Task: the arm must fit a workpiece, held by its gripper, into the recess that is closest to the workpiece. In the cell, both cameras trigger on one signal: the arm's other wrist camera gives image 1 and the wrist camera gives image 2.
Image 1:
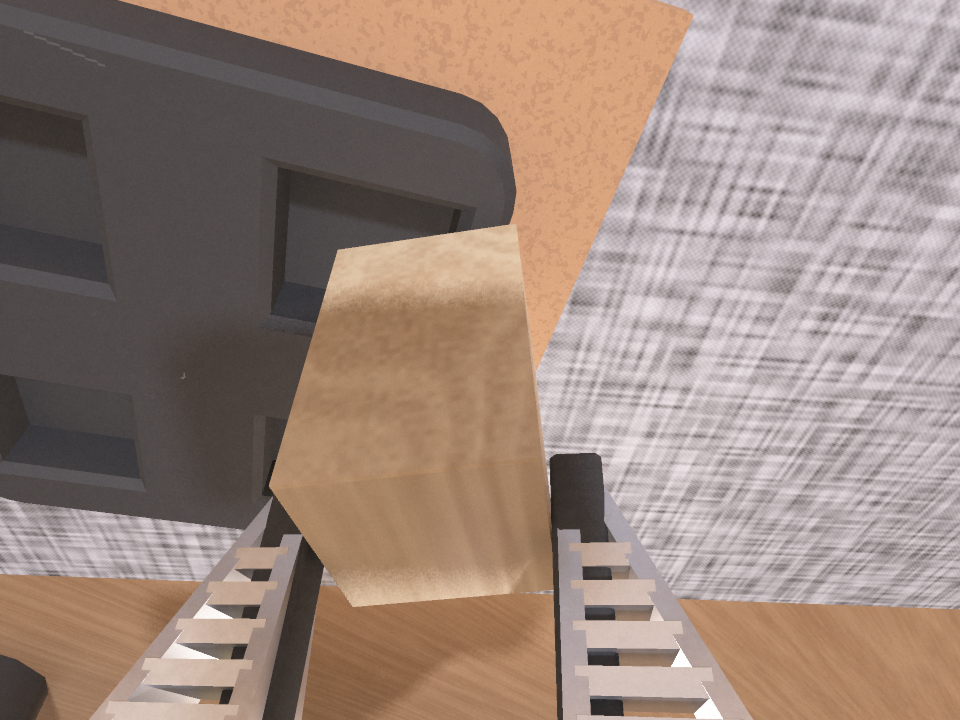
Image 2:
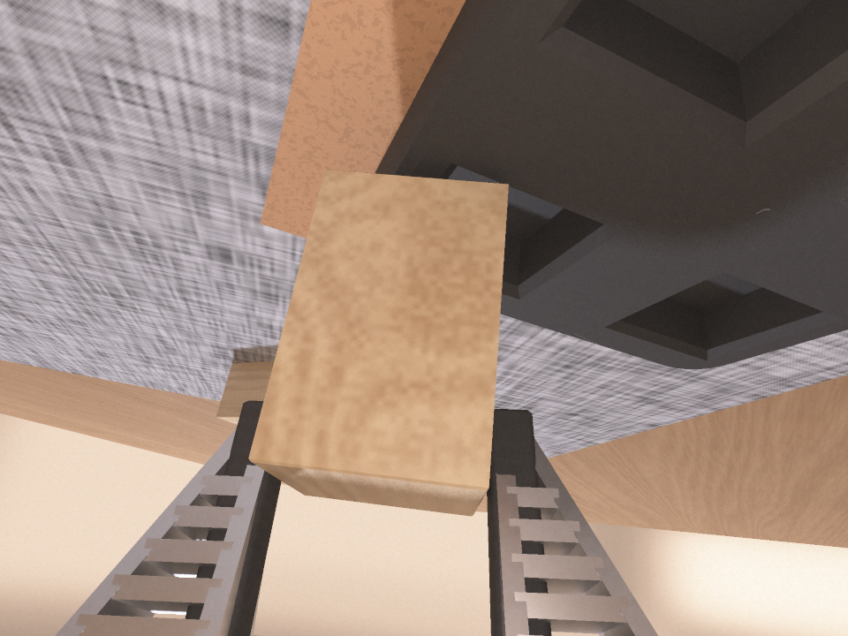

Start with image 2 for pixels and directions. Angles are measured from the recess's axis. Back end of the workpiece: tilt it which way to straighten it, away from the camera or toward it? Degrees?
Away from the camera, 2°
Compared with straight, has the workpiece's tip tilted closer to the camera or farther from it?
Farther from the camera.
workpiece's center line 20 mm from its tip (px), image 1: x=439, y=388
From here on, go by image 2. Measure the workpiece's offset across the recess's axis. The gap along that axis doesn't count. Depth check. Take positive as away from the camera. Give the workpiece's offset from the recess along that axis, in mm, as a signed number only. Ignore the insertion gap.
-7
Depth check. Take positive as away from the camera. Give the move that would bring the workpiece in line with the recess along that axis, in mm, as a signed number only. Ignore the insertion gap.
+7
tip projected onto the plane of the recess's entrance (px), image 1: x=444, y=295
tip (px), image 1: x=443, y=306
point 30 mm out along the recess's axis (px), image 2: x=477, y=392
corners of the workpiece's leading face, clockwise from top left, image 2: x=325, y=168, x=508, y=182, x=491, y=278, x=352, y=265
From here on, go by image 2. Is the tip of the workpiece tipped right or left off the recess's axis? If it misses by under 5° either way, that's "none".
none
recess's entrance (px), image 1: x=358, y=271
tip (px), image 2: x=418, y=230
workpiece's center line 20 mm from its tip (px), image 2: x=403, y=329
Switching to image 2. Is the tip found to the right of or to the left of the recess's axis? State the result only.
left
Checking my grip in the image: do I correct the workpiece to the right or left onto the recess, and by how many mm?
Right, 14 mm
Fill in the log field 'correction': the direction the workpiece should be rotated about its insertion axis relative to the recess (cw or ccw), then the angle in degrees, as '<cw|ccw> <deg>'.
cw 24
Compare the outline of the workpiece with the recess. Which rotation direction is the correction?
Clockwise
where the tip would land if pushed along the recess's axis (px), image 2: x=421, y=214
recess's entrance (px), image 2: x=491, y=244
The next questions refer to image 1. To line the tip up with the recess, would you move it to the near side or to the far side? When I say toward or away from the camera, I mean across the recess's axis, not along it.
near side
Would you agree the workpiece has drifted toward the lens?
No
